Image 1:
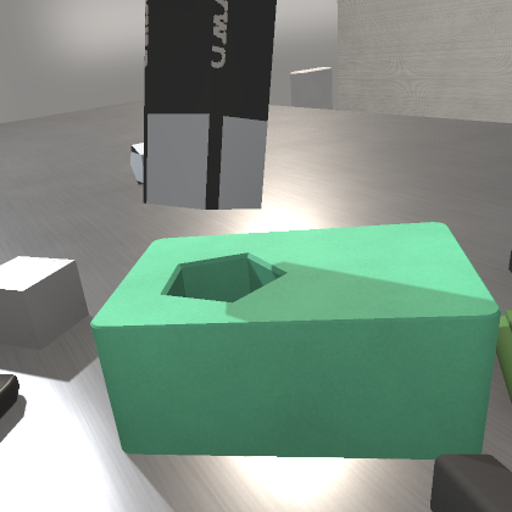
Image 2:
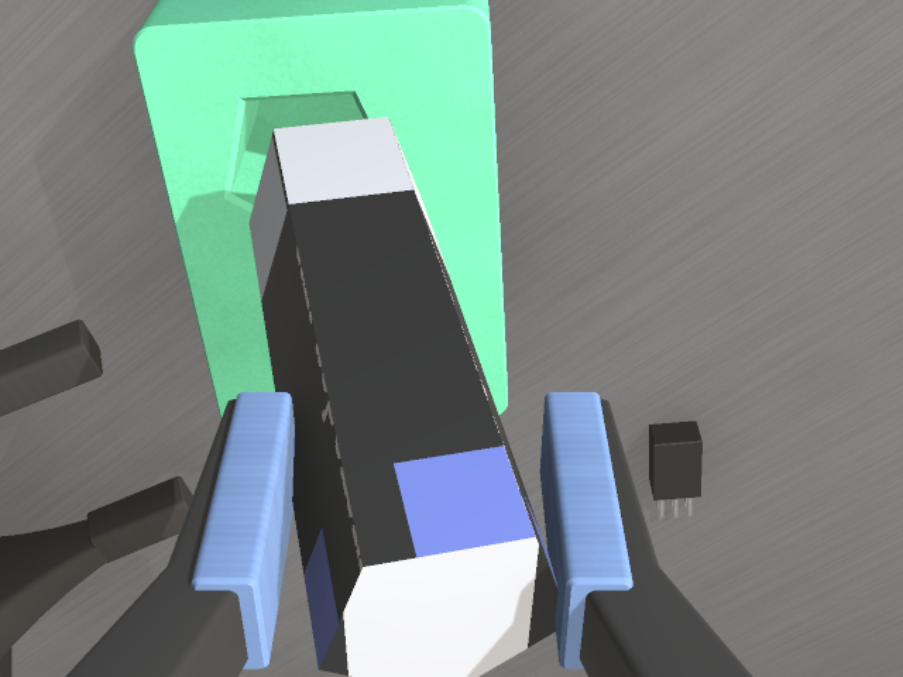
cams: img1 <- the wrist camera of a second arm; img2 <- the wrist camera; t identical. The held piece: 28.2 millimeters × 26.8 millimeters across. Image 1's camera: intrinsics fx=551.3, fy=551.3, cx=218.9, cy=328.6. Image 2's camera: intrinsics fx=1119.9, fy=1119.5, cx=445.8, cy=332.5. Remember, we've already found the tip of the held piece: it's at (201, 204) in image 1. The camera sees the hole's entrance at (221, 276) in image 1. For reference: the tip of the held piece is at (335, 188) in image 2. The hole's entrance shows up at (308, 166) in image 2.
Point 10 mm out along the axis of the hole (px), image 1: (216, 237)
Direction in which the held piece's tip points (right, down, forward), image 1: [-0.05, 0.95, 0.29]
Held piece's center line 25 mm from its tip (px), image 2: (361, 287)
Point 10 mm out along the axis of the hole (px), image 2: (302, 194)
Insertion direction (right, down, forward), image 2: [0.00, -0.58, 0.82]
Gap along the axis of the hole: 16 mm
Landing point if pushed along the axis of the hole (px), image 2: (343, 143)
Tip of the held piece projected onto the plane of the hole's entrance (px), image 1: (209, 266)
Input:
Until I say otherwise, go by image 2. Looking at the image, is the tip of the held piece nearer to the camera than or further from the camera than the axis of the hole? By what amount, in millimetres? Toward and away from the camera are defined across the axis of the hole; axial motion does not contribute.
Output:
Nearer, 6 mm
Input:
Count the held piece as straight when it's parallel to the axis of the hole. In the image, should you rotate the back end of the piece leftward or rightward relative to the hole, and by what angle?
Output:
Leftward, 14°
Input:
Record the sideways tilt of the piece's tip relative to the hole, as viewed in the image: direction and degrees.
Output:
Left, 14°
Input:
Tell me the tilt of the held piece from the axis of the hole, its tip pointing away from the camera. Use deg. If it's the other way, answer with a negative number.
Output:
-4
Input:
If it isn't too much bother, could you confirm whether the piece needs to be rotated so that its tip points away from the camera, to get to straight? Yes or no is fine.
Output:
Yes
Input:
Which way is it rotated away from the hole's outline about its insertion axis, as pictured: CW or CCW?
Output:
CW
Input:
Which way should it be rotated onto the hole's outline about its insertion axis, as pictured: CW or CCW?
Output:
CCW
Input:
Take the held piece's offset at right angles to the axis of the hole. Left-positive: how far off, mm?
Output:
-5 mm
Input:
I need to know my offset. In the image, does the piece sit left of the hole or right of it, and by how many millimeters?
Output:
Right of it, 5 mm
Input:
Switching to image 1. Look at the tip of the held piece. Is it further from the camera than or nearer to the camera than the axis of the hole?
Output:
Further
